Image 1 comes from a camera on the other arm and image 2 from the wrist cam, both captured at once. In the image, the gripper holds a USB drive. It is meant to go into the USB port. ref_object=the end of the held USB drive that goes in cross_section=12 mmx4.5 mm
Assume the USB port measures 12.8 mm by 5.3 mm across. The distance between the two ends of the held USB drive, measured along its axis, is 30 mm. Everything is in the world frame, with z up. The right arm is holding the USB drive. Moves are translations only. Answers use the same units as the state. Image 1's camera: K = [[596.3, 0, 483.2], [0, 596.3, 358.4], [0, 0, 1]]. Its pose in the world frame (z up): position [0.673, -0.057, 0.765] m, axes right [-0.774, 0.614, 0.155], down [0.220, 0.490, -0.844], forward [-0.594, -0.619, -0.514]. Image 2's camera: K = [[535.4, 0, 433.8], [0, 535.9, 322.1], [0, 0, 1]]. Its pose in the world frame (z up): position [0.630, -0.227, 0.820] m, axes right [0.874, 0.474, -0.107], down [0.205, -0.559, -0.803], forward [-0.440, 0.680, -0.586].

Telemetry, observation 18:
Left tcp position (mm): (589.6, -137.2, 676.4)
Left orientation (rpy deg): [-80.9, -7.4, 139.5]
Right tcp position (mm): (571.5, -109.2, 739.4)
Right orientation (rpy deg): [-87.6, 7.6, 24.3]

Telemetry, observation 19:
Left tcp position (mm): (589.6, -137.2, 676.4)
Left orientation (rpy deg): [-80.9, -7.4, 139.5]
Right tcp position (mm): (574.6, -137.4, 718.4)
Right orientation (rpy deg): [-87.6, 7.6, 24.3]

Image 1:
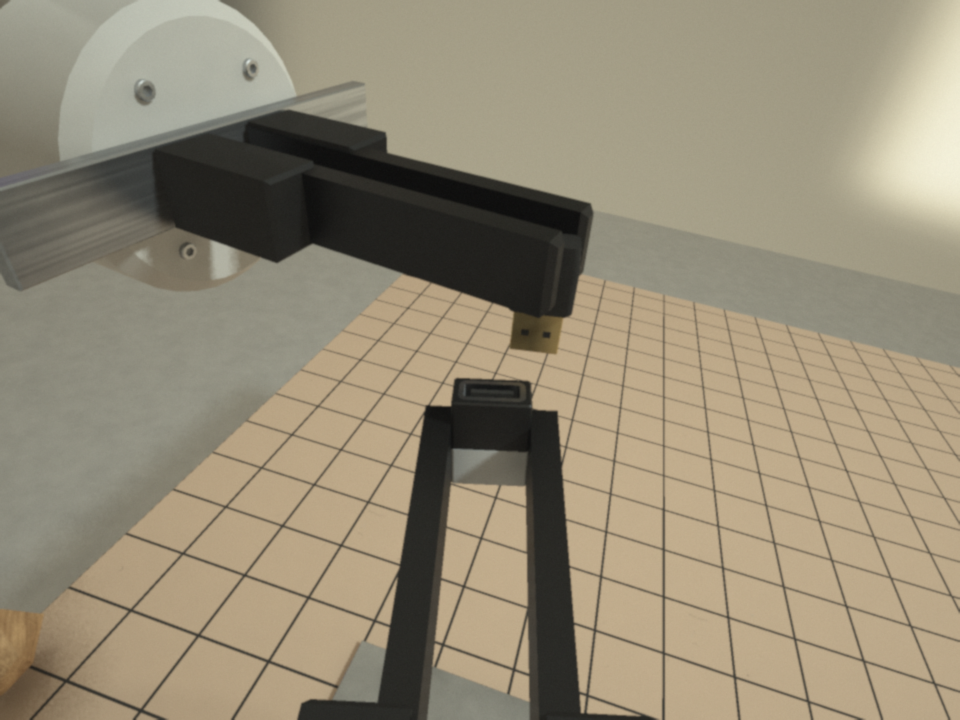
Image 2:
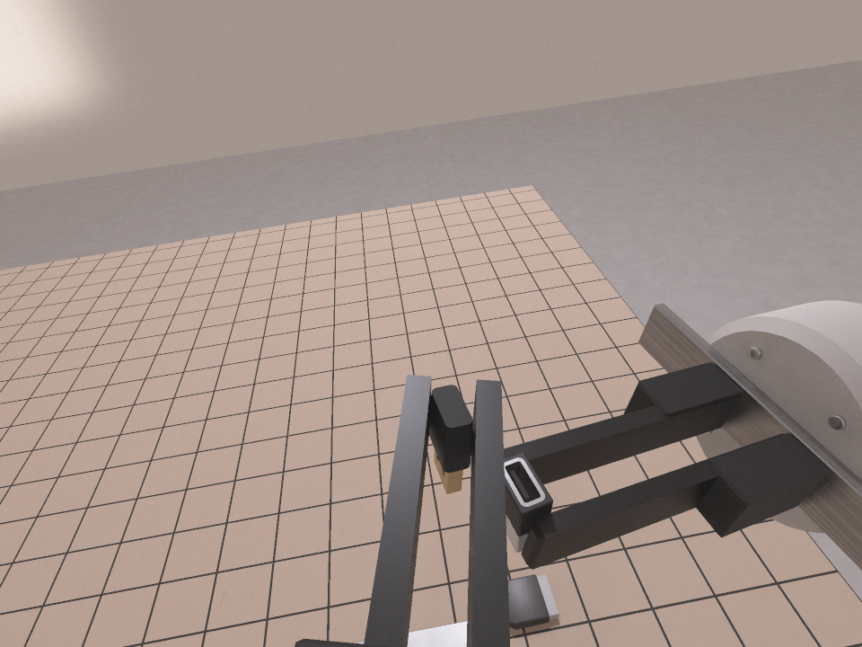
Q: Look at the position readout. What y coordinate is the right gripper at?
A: -137.4 mm
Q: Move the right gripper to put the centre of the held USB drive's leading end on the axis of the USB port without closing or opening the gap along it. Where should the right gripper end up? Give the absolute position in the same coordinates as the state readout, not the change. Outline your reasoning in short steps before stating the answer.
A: Now at (574.6, -137.4, 718.4)
Move by (19.9, 8.3, -1.5)
x: 574.6 + 19.9 = 594.5
y: -137.4 + 8.3 = -129.1
z: 718.4 - 1.5 = 716.9
Answer: (594.5, -129.1, 716.9)
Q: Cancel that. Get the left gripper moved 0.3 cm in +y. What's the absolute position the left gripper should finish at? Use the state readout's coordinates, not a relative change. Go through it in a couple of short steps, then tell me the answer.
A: Now at (589.6, -137.2, 676.4)
Move by (0.0, 3.0, 0.0)
x: 589.6 + 0.0 = 589.6
y: -137.2 + 3.0 = -134.2
z: 676.4 + 0.0 = 676.4
Answer: (589.6, -134.2, 676.4)
